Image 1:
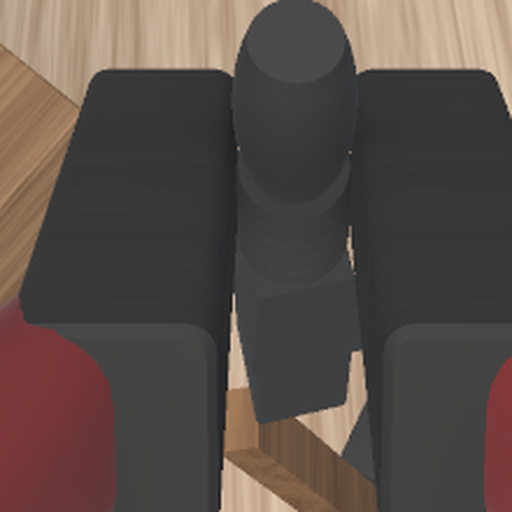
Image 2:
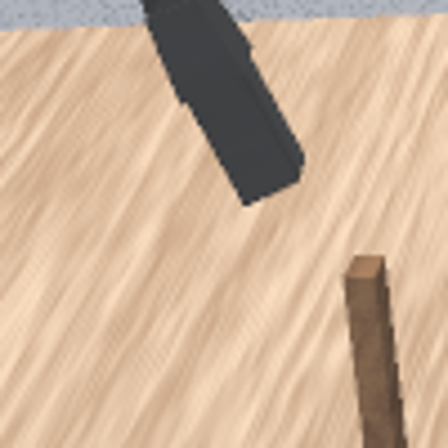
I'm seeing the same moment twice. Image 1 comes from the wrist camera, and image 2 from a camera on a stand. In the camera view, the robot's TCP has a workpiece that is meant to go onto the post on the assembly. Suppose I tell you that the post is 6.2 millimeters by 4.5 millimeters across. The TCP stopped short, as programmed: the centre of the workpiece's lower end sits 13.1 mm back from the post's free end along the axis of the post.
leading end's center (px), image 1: [290, 360]
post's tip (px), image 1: [238, 418]
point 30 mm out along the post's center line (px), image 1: [106, 313]
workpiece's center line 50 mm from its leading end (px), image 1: [294, 98]
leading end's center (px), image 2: [275, 182]
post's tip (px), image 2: [363, 266]
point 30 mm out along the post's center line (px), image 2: [339, 68]
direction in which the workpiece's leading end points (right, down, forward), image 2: [0.42, 0.87, 0.24]
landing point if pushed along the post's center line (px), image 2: [286, 267]
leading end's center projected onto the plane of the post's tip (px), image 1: [336, 404]
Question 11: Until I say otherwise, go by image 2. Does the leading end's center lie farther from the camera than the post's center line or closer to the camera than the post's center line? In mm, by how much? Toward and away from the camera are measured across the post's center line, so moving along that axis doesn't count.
farther, 3.3 mm
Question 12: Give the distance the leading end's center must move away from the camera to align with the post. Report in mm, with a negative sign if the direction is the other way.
-3.3
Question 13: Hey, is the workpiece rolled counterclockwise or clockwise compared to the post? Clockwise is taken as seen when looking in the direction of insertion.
counterclockwise
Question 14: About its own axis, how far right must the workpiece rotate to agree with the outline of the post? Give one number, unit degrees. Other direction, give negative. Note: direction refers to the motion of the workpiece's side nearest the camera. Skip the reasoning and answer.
-12
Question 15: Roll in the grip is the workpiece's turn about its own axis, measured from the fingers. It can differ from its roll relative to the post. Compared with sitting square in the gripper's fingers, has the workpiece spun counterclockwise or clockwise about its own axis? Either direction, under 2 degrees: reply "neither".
counterclockwise
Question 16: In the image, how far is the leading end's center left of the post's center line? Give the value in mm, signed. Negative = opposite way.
+10.4
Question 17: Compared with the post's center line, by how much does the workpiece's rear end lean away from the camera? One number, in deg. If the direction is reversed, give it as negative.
+8
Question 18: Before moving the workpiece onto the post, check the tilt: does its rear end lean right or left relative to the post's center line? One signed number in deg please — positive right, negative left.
-20
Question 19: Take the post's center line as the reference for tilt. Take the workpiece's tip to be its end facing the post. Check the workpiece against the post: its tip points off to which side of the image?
Right
